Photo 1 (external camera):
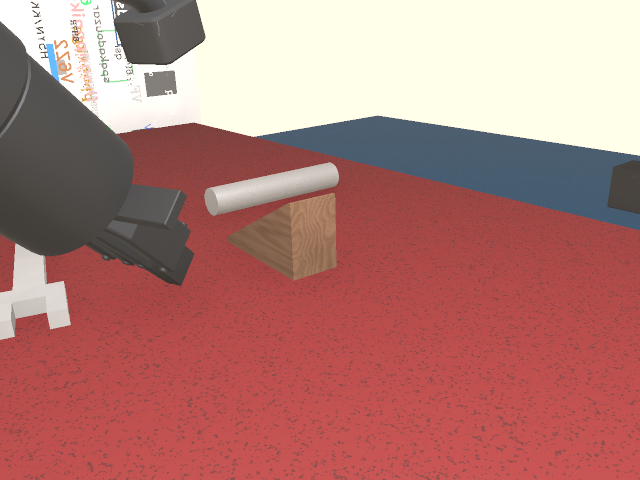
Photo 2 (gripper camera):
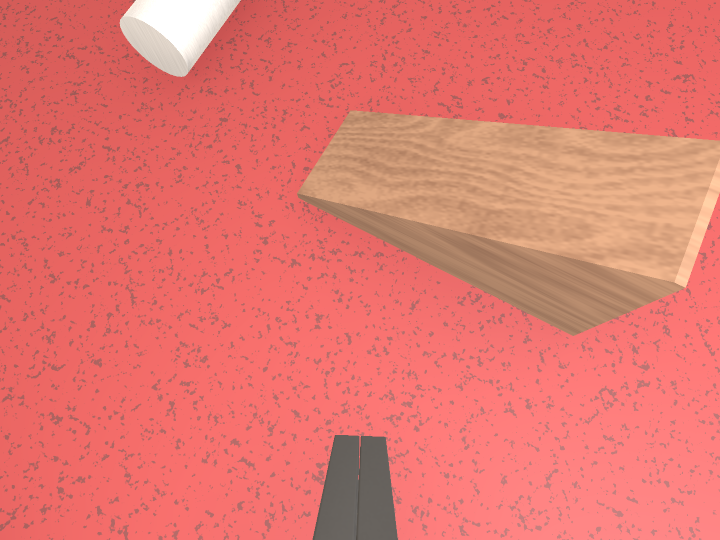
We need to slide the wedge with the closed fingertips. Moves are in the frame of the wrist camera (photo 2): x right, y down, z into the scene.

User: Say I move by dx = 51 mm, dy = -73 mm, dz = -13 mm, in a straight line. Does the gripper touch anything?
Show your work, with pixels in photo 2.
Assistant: Path of the gripper's tip: (359, 469) to (619, 124)
Height above the table: 12 mm to 46 mm
After 55 mm, a finger hits the wedge at (540, 250).
Answer: Yes
